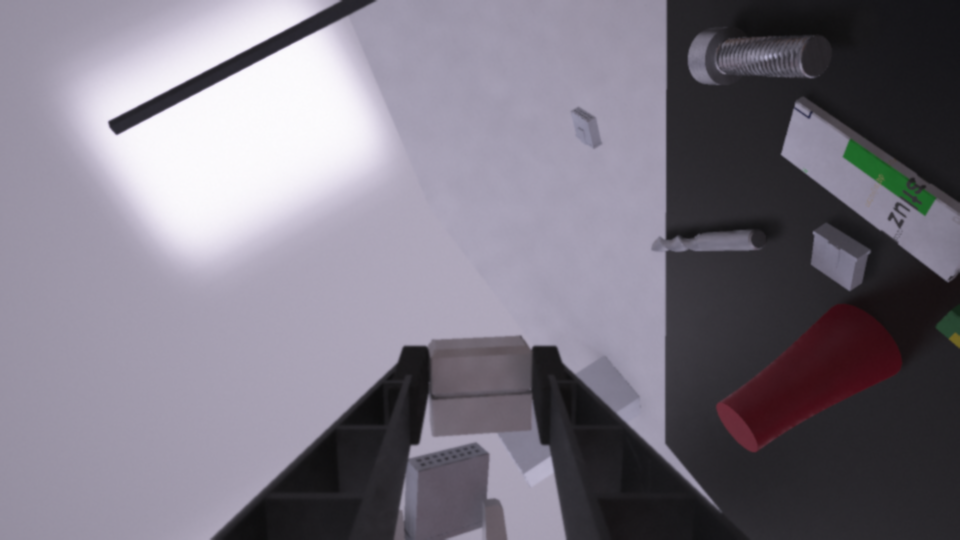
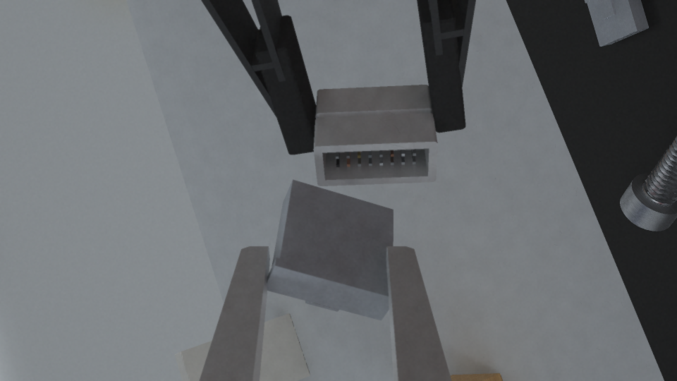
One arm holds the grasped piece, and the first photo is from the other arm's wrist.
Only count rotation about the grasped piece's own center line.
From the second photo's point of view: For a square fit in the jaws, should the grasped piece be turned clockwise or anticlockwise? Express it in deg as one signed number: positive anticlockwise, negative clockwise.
20
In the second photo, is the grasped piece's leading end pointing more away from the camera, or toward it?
away
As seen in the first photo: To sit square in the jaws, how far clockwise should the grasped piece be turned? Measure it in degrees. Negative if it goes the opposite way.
20
